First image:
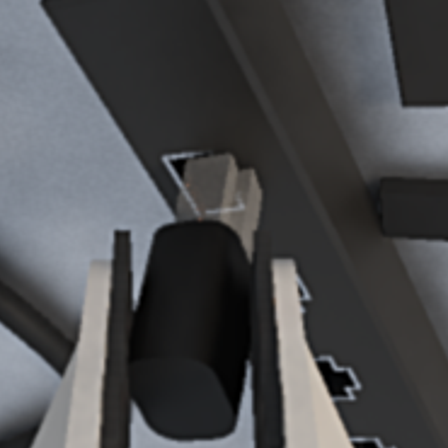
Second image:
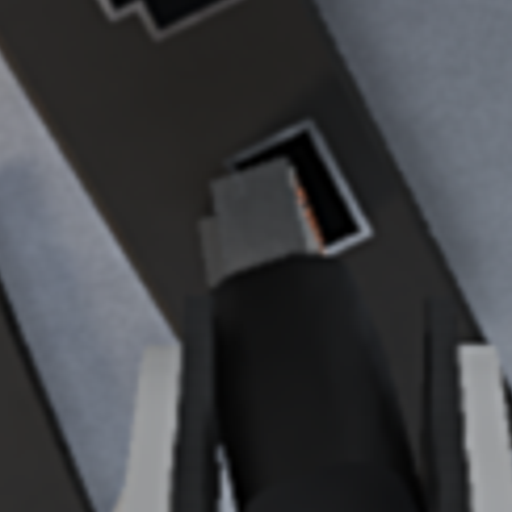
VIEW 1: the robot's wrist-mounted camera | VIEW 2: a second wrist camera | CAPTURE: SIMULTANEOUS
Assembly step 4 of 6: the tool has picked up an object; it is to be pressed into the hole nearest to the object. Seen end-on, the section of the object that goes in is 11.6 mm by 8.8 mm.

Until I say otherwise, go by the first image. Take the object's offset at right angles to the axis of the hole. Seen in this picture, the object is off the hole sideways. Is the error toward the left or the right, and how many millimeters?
Toward the right, 2 mm
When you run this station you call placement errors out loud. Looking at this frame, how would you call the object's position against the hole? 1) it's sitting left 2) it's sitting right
2
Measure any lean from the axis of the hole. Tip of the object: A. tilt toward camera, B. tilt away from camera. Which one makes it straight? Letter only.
A
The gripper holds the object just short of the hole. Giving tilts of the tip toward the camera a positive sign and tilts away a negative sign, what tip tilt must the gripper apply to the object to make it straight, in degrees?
+6°
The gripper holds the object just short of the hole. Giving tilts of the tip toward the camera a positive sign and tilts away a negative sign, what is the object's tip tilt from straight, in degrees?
-6°
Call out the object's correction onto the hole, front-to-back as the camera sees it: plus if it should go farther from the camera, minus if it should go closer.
+2 mm
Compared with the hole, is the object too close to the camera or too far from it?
Too close
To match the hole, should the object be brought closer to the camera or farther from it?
Farther
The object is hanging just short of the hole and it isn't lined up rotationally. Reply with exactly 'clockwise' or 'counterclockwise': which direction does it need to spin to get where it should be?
counterclockwise
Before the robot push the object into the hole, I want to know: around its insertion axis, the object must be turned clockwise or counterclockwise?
Counterclockwise
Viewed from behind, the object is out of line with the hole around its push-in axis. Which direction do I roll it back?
Counterclockwise
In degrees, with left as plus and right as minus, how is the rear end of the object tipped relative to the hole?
-3°
